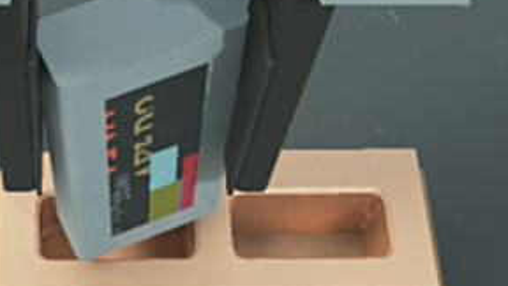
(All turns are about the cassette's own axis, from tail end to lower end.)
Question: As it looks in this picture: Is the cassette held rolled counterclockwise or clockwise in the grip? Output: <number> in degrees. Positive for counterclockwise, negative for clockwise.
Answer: 22
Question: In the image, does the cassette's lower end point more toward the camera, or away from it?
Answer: away
